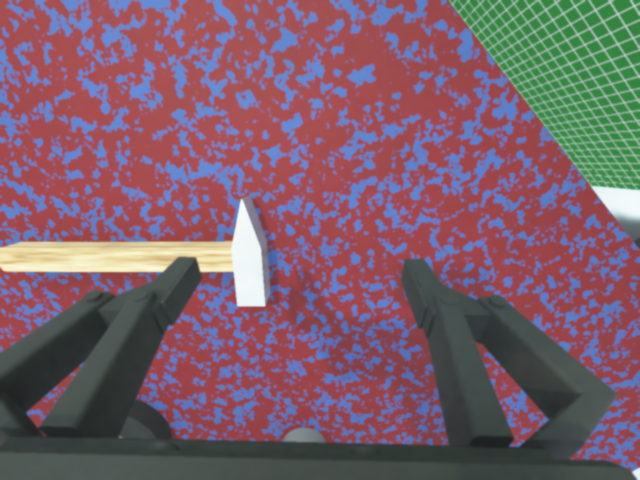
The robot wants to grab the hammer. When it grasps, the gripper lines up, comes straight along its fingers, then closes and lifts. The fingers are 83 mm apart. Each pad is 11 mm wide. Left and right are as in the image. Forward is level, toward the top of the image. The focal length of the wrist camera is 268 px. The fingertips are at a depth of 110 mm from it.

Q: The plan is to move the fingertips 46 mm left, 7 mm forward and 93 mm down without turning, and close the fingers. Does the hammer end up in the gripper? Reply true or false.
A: true

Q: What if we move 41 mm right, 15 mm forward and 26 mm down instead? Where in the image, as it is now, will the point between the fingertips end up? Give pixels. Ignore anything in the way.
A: (388, 220)

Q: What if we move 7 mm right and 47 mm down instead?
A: (319, 237)

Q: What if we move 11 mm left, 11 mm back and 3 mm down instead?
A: (275, 289)

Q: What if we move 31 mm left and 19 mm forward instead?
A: (220, 222)

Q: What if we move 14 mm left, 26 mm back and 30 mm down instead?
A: (280, 292)

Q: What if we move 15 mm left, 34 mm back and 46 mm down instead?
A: (284, 290)

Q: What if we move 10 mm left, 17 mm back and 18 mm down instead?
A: (283, 286)

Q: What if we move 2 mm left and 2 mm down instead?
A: (295, 266)
